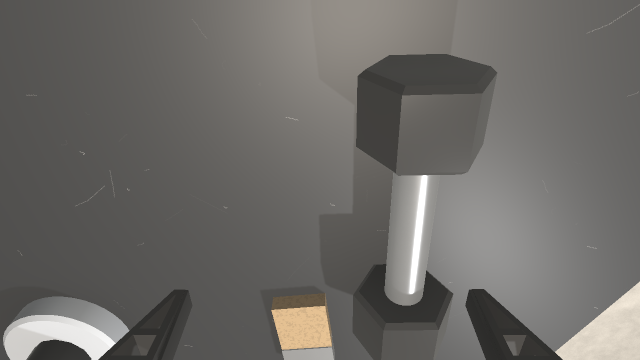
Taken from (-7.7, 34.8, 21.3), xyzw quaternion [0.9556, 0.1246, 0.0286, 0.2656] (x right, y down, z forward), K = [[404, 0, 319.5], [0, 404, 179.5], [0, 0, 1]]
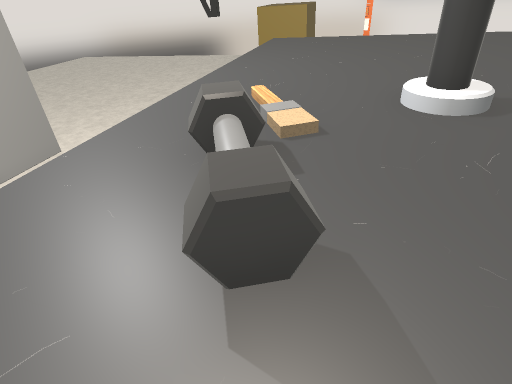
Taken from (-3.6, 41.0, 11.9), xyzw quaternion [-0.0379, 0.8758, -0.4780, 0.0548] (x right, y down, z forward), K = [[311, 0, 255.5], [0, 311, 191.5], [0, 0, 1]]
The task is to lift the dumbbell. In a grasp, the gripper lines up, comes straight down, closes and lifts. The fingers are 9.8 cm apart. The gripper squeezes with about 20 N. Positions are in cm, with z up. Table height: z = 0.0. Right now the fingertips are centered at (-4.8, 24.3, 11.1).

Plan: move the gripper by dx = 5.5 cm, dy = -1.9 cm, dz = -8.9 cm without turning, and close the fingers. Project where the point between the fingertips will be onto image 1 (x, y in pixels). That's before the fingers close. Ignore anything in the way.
(409, 221)

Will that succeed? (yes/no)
yes

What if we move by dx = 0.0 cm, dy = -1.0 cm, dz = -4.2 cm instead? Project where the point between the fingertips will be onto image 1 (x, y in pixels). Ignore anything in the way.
(321, 242)

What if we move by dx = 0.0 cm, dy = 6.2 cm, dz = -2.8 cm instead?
(376, 107)

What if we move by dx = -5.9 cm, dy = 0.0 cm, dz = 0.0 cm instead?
(159, 264)

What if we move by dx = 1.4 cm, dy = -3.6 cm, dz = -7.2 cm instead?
(334, 248)

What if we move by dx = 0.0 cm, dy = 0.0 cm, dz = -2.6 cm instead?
(327, 248)

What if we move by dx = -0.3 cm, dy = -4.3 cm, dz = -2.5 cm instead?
(296, 317)

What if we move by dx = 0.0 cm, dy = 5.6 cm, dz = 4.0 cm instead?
(403, 258)

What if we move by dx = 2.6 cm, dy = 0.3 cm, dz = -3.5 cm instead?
(387, 241)
